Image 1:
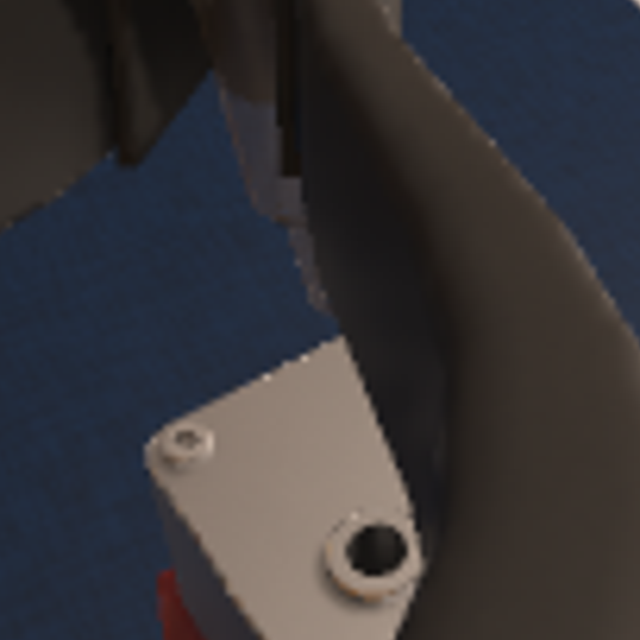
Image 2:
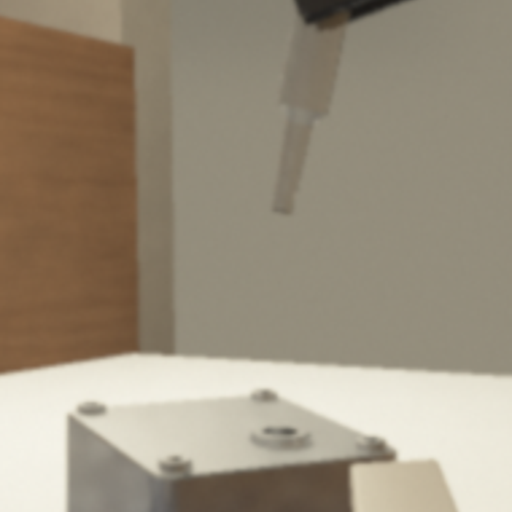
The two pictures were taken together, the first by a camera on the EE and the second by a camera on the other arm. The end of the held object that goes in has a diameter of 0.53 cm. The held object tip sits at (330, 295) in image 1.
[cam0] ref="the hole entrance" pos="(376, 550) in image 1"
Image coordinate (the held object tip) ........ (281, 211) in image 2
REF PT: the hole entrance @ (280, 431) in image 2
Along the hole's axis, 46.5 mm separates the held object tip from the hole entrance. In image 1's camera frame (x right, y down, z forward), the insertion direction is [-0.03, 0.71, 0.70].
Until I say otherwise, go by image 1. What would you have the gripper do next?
Swing the held object's back end 4 degrees right and 10 degrees away from the camera, pivoting on its leading end. Shift the held object 2.3 mm right and 1.3 mm towards the camera. Then push it straight in.
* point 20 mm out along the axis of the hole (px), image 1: (367, 454)
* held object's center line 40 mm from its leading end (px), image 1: (271, 49)
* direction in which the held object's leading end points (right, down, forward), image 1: [0.00, 0.58, 0.82]
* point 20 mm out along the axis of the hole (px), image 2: (283, 338)
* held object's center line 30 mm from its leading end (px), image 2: (311, 62)
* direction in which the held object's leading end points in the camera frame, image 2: [-0.20, 0.95, 0.23]
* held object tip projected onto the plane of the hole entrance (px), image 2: (274, 433)
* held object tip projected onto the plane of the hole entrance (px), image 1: (357, 543)

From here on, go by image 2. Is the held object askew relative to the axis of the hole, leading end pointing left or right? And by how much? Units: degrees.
left, 10 degrees

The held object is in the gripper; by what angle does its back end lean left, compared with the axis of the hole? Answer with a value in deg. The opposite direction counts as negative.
-10
